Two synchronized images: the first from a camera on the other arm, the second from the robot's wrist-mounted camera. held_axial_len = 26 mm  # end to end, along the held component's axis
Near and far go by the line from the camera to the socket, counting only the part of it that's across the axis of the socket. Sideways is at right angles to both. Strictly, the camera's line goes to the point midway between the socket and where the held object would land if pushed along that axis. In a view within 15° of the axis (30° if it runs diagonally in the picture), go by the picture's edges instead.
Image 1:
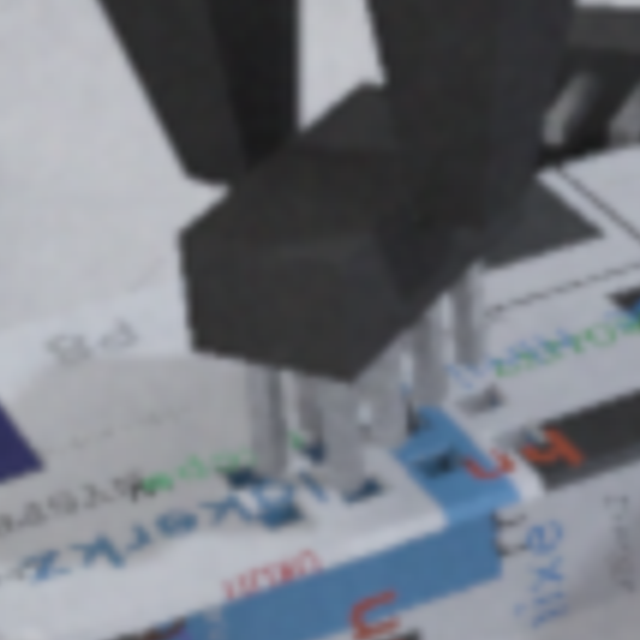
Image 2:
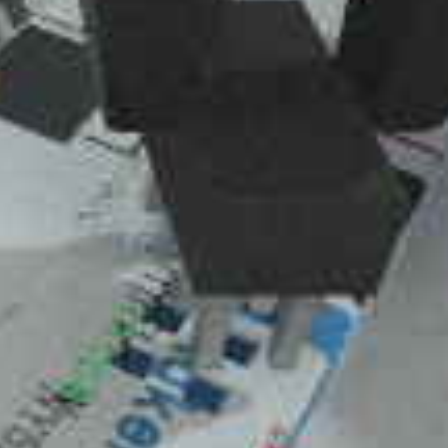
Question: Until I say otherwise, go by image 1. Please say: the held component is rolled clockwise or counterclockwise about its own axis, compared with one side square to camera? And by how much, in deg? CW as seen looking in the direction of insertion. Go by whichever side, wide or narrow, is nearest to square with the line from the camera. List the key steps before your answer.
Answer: Across its leading end, its midline runs from (327, 403) to (423, 423)
Square to the camera, that would run from (319, 419) to (429, 407)
So it's rolled about 33° clockwise
So: 33 deg clockwise
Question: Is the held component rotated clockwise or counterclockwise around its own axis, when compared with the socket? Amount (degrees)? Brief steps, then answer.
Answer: Across its leading end, its midline runs from (327, 403) to (423, 423)
Matched to the socket, that would run from (352, 389) to (397, 437)
So it's rolled about 36° counterclockwise
So: 36 deg counterclockwise
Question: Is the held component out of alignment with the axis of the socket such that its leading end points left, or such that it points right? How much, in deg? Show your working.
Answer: Leading end at (375, 413)
20 mm back along its center line: (356, 223)
If it were straight, that would be at (356, 223)
The difference has a component of 0.0 px right
At about 10.85 px/mm, that's 0.0 / 10.85 = 0.0 mm
Its back end leans asin(0.0 / 20) = 0° that way
So: 0 deg
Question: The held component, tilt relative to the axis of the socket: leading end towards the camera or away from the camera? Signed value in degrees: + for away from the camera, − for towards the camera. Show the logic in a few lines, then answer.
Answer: Leading end at (375, 413)
20 mm back along its center line: (356, 223)
If it were straight, that would be at (356, 223)
The difference has a component of 0.0 px towards the camera
At about 4.99 px/mm, that's 0.0 / 4.99 = 0.0 mm
Its back end leans asin(0.0 / 20) = 0° that way
So: 0
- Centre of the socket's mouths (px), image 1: (381, 454)
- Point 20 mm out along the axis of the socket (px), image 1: (363, 265)
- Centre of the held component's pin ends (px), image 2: (211, 278)
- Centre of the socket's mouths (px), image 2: (214, 308)
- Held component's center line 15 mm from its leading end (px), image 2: (241, 174)
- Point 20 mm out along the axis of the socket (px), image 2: (253, 170)
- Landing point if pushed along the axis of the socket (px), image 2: (205, 303)
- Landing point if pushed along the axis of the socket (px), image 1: (378, 448)
